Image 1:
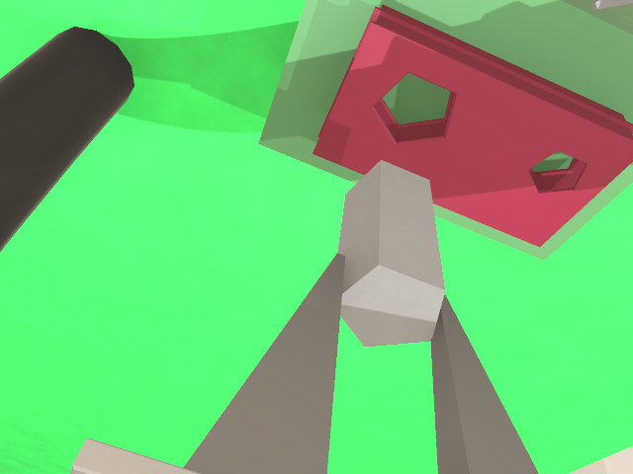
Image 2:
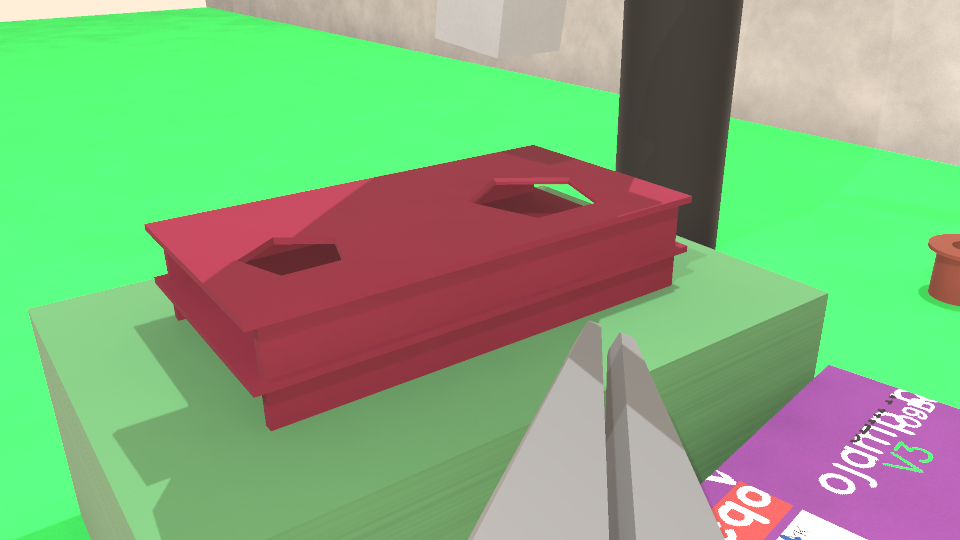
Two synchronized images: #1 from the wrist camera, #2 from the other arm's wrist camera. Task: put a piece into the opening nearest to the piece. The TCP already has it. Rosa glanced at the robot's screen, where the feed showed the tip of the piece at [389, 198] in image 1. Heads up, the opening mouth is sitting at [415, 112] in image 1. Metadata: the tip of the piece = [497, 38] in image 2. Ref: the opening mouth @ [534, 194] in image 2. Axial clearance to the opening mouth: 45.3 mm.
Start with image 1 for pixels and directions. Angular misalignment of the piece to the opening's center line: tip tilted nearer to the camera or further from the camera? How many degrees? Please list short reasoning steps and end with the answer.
Tip at [389, 198]
50 mm back along its center line: [389, 267]
If it were straight, that would be at [378, 282]
The difference has a component of 14.9 px nearer to the camera
At about 1.73 px/mm, that's 14.9 / 1.73 = 8.6 mm
Its back end leans asin(8.6 / 50) = 10° that way, so its tip points further from the camera
Answer: Further, 10°
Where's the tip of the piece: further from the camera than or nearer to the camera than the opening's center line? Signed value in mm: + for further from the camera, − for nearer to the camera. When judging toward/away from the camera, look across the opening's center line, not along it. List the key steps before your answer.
Image 1: tip at [389, 198], opening at [415, 112]
Image 2: tip at [497, 38], opening at [534, 194]
Let g be the gap along the axis, d the offset away from image 1's camera, and s the offset to the right in image 1
s ≈ -7.8 mm
In image 1 it looks 38.4 mm out along the axis: 0.51 g + 0.86 d + 0.03 s = 38.4
In image 2 it looks 47.9 mm out along the axis: 0.95 g + 0.15 d - 0.27 s = 47.9
Solving: g = 45.4 mm, d = 18.0 mm
Answer: +18.0
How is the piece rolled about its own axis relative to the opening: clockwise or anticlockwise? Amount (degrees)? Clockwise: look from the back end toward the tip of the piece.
0°
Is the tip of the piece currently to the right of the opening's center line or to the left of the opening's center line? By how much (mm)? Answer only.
Left, 7.8 mm
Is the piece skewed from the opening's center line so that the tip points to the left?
Yes
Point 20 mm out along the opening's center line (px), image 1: [413, 135]
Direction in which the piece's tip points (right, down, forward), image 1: [0.12, -0.57, 0.81]
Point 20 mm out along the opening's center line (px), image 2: [535, 131]
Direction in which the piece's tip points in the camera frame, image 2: [-0.10, 0.84, 0.53]
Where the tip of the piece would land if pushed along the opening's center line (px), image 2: [497, 179]
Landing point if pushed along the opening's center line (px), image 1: [396, 142]
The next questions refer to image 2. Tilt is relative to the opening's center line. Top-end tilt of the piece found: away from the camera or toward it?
The top end is tilted 8° toward the camera.
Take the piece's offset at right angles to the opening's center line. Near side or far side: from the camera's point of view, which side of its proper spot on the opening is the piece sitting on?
Far side
